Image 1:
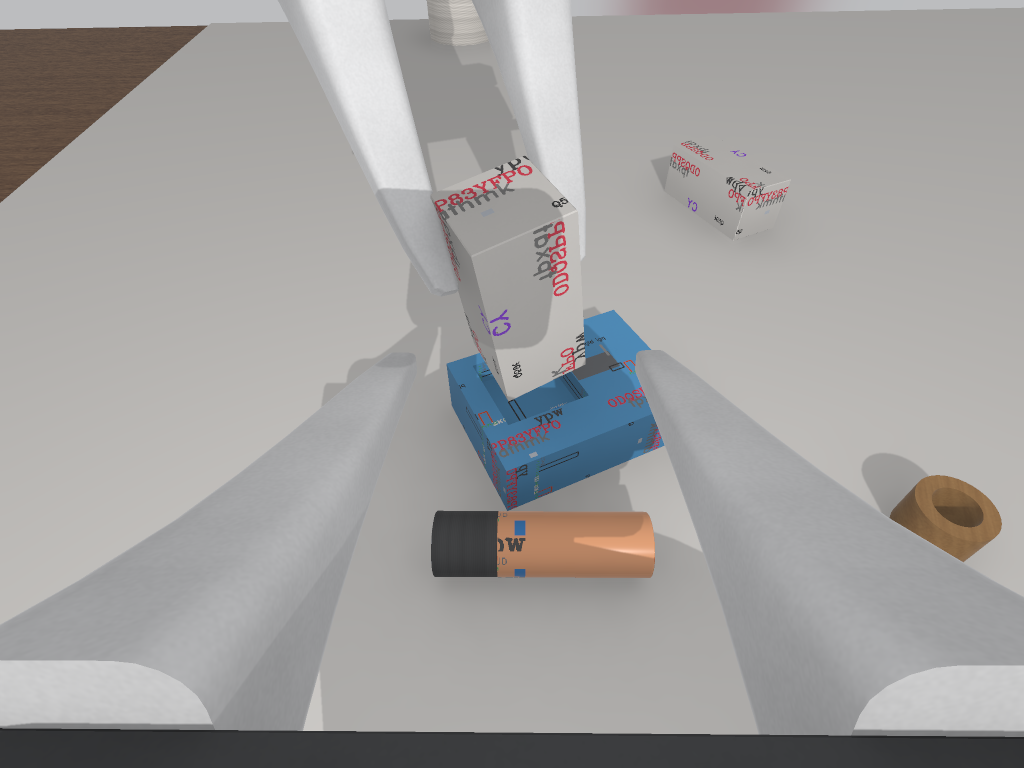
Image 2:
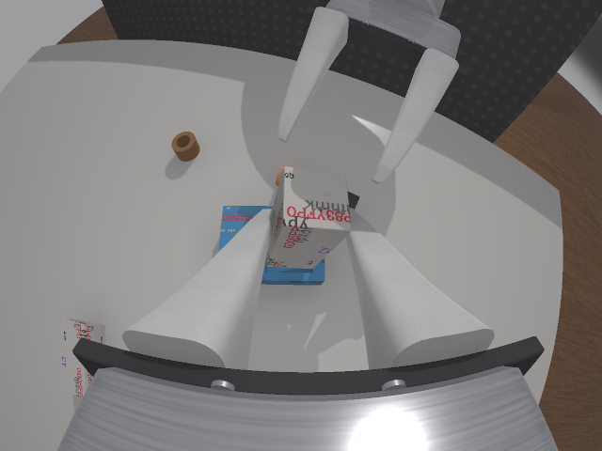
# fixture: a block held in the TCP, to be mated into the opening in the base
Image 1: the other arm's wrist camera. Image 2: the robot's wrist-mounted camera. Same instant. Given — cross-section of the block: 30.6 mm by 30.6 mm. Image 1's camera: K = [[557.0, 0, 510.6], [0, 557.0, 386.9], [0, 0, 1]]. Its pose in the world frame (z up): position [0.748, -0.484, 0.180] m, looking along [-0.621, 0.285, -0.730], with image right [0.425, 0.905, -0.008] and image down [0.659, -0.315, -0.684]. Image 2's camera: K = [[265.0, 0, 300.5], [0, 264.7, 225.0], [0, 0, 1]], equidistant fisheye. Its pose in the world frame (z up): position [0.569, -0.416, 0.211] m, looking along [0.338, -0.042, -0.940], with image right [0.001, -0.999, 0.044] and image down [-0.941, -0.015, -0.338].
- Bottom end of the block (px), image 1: (528, 354)
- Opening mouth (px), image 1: (529, 380)
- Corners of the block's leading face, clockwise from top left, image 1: (474, 343), (545, 310), (585, 364), (508, 402)
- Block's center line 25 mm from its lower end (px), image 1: (519, 307)
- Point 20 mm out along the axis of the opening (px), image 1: (530, 341)
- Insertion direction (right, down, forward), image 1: [0.01, 0.68, 0.73]
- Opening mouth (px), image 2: (289, 249)
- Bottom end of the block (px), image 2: (289, 245)
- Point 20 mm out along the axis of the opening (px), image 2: (289, 242)
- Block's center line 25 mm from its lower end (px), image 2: (297, 232)
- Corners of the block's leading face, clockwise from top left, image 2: (268, 223), (311, 226), (312, 269), (266, 266)
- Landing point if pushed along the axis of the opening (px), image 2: (289, 250)
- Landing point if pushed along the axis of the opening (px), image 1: (527, 379)
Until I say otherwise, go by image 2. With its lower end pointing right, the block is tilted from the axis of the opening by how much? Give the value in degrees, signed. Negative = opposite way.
-10
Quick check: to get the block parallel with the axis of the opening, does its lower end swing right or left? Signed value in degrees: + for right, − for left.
10
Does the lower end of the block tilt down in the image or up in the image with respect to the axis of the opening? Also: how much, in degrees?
Down, 4 degrees
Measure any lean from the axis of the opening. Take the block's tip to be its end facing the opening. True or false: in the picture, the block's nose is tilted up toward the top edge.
False
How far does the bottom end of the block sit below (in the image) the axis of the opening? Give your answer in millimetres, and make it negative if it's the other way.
0.7
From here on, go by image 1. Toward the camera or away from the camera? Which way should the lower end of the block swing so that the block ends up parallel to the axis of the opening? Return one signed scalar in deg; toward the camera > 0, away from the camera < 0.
9
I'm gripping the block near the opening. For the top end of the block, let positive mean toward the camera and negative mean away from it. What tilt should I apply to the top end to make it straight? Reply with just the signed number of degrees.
-9
